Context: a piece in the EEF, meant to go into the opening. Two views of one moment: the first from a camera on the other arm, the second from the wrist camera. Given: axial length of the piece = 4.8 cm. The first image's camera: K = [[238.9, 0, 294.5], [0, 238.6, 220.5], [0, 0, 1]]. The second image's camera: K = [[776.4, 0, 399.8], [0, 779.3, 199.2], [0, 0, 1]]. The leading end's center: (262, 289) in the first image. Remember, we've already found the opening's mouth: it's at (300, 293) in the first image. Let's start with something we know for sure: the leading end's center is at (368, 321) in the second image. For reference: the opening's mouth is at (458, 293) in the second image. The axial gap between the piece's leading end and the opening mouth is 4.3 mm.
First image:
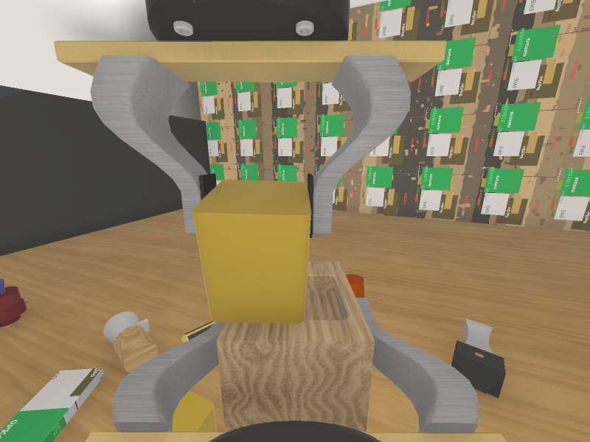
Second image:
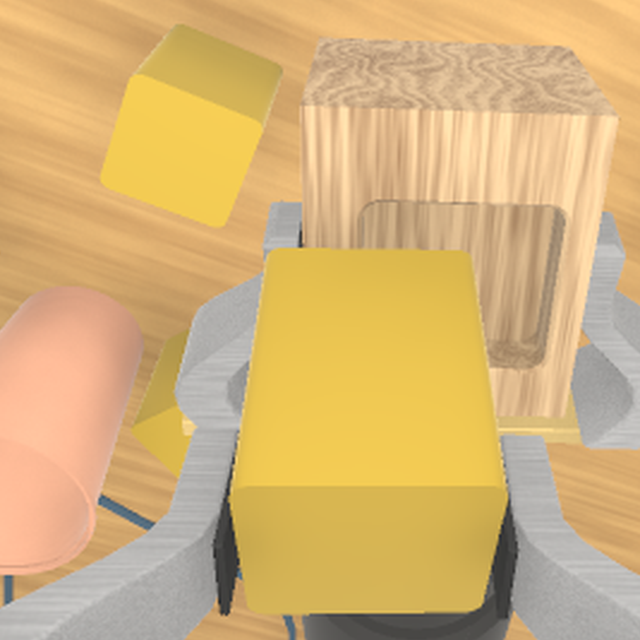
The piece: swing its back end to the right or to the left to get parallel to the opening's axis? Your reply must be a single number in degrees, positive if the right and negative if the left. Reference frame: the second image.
0

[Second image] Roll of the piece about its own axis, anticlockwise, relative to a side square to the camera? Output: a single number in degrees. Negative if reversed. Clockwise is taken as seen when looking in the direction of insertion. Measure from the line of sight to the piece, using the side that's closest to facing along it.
-1

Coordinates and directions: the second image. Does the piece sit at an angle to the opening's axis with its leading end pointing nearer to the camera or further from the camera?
Nearer

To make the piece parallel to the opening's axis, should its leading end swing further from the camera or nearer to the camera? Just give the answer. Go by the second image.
Further

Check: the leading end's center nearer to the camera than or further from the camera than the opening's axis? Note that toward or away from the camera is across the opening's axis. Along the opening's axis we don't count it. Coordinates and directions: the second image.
Further
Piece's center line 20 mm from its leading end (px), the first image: (261, 254)
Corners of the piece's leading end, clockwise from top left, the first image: (231, 264), (302, 266), (305, 324), (208, 322)
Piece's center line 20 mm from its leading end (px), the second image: (368, 404)
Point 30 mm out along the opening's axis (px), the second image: (472, 394)
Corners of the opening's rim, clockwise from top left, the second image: (362, 203), (569, 209), (543, 372), (358, 367)
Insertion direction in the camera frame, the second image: [-0.01, -0.46, 0.89]
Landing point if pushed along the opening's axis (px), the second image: (369, 308)
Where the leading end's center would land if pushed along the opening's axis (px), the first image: (263, 298)
